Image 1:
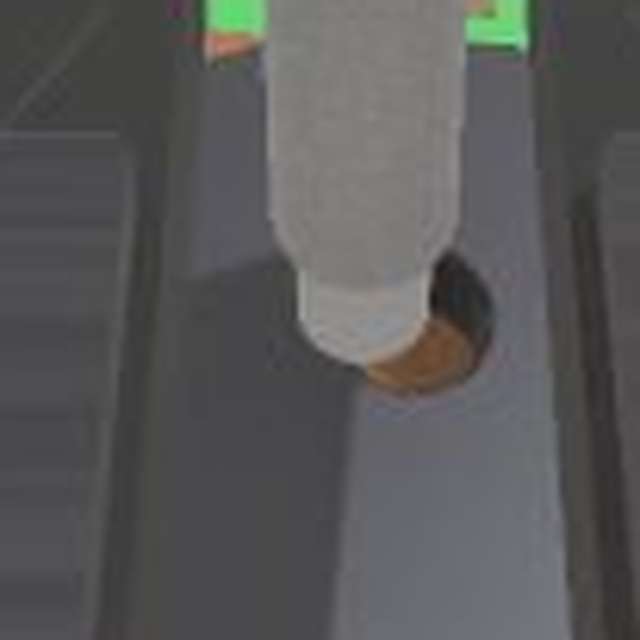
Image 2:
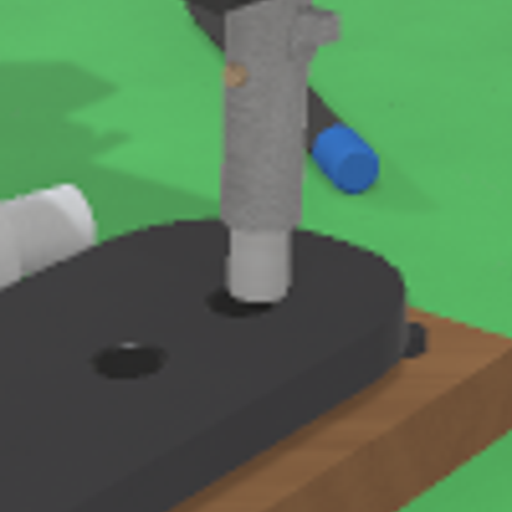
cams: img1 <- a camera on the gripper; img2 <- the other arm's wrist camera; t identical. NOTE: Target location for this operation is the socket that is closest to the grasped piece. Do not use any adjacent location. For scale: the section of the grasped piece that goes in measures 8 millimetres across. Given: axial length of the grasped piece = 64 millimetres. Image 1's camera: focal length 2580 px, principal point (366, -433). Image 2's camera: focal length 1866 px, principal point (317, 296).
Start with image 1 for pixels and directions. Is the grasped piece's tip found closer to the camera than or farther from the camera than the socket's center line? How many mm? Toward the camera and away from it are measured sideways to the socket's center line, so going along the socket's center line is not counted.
0 mm

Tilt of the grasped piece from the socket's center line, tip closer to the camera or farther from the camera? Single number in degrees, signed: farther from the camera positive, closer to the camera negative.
-3.3

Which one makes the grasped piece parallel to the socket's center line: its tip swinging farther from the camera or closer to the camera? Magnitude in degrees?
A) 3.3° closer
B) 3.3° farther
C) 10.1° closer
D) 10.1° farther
B

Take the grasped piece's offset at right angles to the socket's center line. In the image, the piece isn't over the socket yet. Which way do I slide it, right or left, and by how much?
Right, 3 mm

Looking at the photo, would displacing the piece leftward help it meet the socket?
No

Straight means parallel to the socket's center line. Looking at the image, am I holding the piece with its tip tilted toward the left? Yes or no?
No

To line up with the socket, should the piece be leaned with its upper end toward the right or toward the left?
Its upper end should be leaned toward the right.

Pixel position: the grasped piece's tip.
(363, 306)

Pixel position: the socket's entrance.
(413, 316)

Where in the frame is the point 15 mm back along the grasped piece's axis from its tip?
(364, 163)

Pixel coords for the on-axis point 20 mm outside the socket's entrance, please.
(436, 143)

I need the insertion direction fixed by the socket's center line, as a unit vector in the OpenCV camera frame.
[-0.05, 0.68, 0.73]

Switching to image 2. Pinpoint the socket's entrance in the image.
(242, 300)

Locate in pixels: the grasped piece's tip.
(257, 290)

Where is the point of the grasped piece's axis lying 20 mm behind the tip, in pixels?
(263, 150)

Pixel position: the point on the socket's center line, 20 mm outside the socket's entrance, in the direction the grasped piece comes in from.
(234, 159)

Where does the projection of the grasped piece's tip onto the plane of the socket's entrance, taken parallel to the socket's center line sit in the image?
(258, 292)

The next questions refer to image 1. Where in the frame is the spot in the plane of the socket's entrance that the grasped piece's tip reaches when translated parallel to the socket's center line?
(362, 309)
